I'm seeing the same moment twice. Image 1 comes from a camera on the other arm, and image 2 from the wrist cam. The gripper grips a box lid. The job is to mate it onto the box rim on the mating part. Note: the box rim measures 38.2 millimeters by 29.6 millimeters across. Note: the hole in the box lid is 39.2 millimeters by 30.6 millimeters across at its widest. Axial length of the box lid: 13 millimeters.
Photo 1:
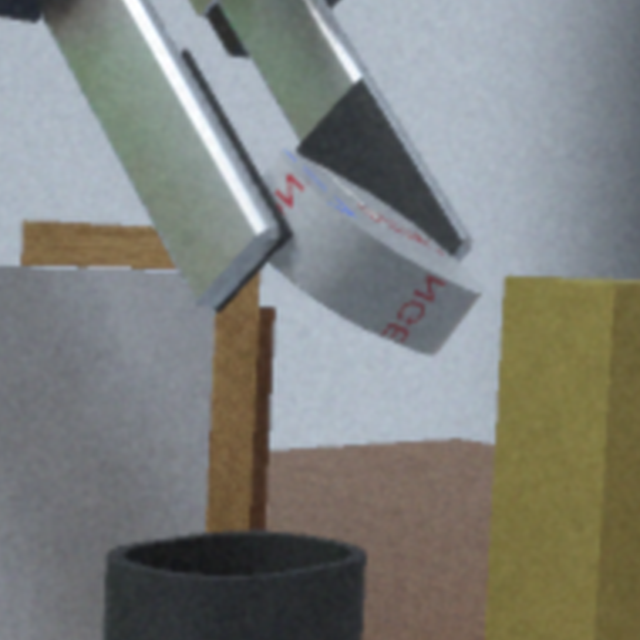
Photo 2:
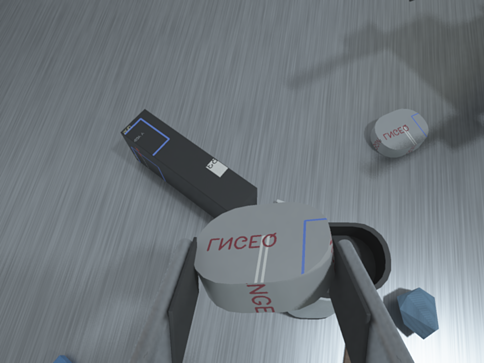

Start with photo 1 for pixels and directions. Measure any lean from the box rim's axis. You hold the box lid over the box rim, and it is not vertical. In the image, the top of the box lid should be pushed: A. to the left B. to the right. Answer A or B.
A
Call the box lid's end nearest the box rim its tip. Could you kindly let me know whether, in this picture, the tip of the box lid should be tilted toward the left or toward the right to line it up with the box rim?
The tip should be tilted toward the right.
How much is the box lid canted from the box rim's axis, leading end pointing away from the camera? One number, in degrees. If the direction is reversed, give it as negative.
+11.4
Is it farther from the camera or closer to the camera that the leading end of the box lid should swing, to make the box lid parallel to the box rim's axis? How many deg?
closer, 11.4°
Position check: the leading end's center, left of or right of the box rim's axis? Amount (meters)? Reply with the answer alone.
right, 0.013 m
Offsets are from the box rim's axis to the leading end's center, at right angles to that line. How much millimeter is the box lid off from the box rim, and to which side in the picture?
13 mm to the right
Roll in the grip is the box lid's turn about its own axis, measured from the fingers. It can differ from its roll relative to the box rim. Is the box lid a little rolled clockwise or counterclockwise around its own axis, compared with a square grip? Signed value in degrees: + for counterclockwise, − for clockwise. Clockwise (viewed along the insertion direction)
-7.7
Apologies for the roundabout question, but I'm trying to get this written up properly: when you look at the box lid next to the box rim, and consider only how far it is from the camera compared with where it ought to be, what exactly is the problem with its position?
It's too far from the camera
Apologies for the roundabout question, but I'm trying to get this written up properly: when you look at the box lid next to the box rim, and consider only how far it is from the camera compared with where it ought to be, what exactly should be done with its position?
Move it closer to the camera
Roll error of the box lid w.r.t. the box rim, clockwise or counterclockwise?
clockwise
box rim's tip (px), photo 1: (239, 553)
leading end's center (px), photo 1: (336, 286)
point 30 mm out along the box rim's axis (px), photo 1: (249, 343)
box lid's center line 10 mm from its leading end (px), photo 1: (372, 236)
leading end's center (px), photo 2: (268, 268)
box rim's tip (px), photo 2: (344, 256)
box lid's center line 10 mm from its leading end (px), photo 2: (261, 246)
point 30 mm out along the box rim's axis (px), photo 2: (362, 236)
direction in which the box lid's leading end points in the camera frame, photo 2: [0.25, 0.80, 0.55]
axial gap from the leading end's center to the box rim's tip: 0.038 m
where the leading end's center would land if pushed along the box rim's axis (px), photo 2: (265, 287)
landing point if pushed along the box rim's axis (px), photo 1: (325, 517)
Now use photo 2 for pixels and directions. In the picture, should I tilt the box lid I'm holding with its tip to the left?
Yes
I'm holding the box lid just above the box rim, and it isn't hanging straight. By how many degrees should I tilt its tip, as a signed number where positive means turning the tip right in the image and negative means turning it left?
-13.4°
